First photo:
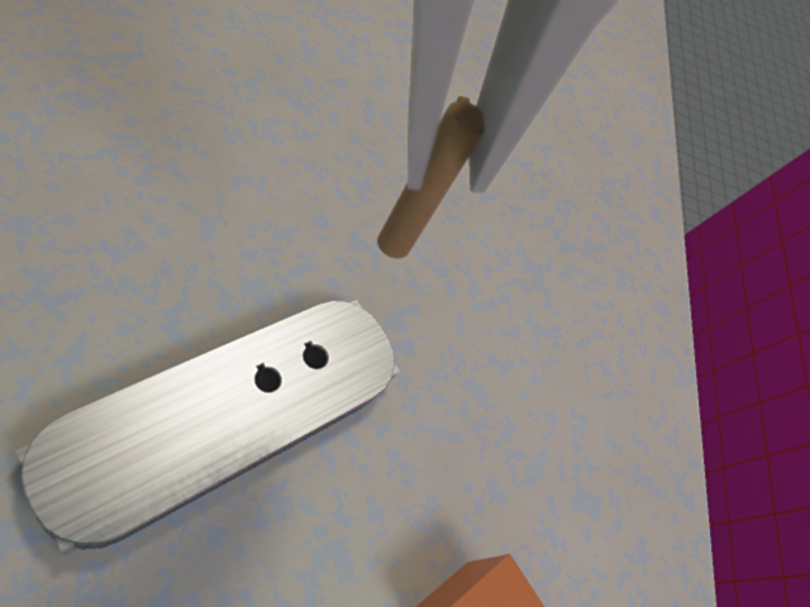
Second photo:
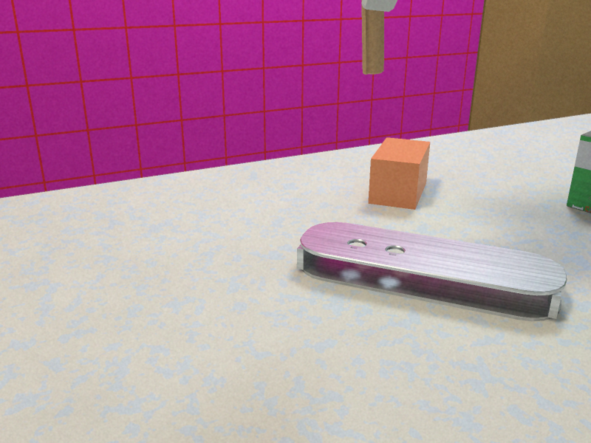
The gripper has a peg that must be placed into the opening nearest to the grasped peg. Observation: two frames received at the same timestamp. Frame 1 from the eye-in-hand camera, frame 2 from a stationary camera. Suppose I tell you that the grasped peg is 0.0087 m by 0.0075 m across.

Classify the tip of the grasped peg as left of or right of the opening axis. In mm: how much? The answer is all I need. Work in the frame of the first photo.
left, 2.5 mm
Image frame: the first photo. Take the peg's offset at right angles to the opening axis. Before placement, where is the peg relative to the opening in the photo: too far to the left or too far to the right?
It's too far to the left.
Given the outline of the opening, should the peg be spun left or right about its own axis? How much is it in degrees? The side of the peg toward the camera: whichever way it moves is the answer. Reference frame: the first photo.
right, 31.6 degrees
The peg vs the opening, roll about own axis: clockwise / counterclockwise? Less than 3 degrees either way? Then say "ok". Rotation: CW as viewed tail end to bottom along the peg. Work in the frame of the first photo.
clockwise
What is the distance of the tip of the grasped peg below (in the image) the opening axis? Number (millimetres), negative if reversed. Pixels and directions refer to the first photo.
1.8
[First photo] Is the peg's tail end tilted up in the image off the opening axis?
yes
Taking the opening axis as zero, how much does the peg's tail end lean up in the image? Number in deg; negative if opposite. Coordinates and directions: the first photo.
6.0
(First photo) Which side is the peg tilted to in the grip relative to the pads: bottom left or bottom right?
left
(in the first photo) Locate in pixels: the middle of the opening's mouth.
(315, 356)
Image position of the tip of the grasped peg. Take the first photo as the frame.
(392, 245)
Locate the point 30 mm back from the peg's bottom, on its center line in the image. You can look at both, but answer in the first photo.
(448, 149)
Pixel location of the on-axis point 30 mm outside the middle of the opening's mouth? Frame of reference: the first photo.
(344, 318)
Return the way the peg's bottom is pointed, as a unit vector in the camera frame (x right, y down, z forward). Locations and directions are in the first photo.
[-0.34, 0.52, 0.79]
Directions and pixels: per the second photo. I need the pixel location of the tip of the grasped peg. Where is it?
(374, 71)
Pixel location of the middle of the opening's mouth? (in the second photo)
(357, 243)
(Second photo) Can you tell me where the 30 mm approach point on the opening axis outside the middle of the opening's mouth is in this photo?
(360, 177)
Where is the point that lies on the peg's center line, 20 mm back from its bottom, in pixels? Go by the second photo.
(373, 17)
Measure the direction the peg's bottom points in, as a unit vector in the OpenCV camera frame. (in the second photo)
[0.07, 0.88, 0.47]
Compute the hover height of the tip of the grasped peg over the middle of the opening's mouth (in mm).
73.2 mm
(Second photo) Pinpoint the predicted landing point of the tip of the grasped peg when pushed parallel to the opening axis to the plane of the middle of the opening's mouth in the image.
(364, 244)
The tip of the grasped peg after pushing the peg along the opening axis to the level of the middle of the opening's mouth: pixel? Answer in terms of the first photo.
(307, 361)
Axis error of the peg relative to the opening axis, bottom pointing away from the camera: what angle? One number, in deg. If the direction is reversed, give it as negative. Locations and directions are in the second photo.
5.0
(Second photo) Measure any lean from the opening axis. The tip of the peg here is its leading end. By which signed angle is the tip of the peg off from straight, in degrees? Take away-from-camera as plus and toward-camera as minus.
+5.0°
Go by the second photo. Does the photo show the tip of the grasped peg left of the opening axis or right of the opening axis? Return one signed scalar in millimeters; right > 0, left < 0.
3.0
